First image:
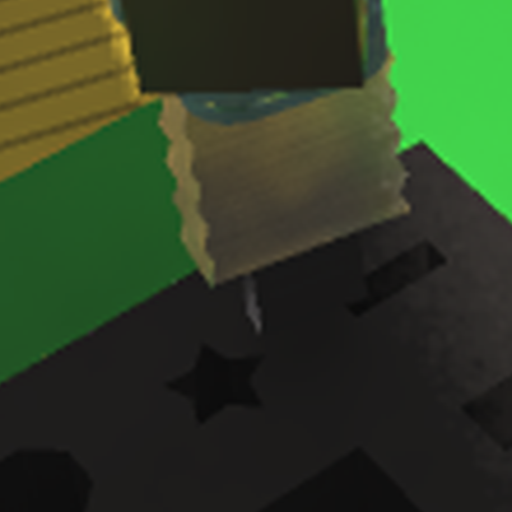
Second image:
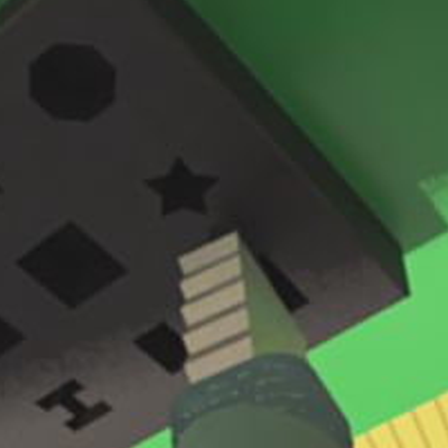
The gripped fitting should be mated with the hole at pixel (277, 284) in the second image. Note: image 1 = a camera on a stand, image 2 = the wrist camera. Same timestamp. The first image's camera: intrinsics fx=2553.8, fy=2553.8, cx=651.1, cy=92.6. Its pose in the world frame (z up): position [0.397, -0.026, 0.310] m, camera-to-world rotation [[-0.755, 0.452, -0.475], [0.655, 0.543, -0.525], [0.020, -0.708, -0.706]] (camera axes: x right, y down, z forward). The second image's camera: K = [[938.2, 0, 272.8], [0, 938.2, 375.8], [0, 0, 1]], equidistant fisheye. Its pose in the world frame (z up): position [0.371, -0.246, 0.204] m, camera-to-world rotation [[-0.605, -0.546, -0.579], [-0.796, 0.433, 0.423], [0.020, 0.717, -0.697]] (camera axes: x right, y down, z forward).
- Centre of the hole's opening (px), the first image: (391, 278)
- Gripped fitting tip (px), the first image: (308, 307)
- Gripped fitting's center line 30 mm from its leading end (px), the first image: (278, 103)
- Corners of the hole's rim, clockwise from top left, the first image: (332, 295), (425, 239), (448, 261), (355, 317)
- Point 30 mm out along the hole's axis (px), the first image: (376, 93)
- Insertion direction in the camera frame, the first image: [-0.02, 0.71, 0.71]
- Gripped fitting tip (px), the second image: (238, 250)
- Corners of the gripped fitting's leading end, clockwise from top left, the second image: (209, 227), (231, 216), (266, 271), (245, 281)
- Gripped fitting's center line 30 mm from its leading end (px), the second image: (257, 384)
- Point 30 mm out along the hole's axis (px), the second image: (281, 421)
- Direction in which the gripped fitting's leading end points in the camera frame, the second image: [-0.11, -0.69, 0.72]
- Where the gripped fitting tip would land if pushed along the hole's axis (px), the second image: (238, 240)
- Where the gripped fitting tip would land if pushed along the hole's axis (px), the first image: (310, 321)
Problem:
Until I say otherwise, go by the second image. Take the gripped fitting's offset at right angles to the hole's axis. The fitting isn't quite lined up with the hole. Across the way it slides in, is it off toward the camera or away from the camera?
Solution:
toward
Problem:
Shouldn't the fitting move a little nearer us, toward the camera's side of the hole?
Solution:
No
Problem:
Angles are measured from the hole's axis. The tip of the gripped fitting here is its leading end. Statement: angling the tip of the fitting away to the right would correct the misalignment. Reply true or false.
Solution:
true
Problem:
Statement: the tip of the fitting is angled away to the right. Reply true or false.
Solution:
false
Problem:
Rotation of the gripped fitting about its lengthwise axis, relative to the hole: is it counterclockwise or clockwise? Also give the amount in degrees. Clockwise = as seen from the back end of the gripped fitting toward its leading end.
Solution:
Clockwise, 11°
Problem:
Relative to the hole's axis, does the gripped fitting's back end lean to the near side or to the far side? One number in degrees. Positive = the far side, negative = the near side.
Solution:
-2
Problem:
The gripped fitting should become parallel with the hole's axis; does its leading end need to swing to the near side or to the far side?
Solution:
Near side
